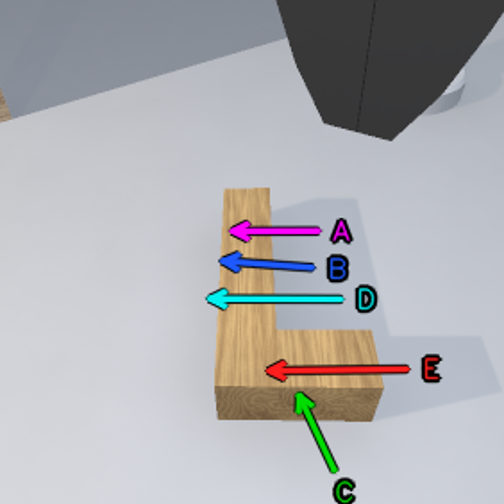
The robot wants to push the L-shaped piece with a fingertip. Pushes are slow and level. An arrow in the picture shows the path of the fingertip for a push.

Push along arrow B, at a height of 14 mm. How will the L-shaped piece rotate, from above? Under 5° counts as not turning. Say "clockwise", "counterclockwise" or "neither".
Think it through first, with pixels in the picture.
The push goes from [312, 267] to [223, 261].
In the picture, it goes mostly left.
The center of mass is at [264, 308].
The push's line passes above the center of mass.
Pushing left, above the center of mass, turns it counterclockwise.
Answer: counterclockwise
